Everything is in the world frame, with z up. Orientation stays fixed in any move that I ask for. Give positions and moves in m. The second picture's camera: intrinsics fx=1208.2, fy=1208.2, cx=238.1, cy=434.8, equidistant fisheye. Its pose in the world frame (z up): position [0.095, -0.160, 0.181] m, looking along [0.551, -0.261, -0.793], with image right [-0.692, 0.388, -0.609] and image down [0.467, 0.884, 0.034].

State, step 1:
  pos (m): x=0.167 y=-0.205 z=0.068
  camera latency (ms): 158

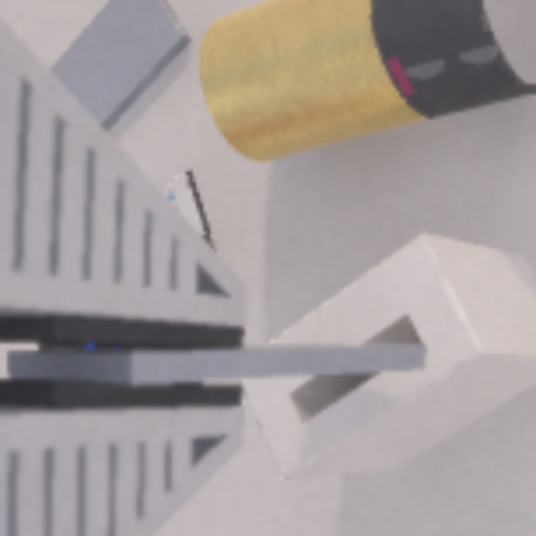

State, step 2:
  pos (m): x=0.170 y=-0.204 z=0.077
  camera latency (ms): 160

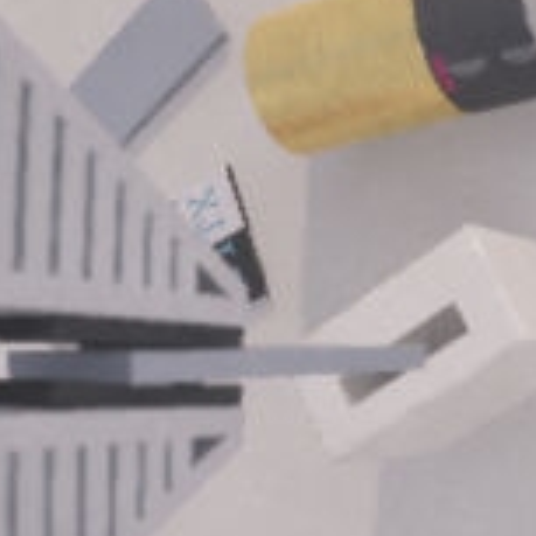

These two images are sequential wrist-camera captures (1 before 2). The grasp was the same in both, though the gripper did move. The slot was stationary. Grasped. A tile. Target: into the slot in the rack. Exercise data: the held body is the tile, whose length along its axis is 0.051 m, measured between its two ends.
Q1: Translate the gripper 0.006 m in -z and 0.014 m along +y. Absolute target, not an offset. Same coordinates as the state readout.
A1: x=0.170 y=-0.190 z=0.071
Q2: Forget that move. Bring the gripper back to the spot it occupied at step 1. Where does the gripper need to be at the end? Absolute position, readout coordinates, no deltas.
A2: x=0.167 y=-0.205 z=0.068
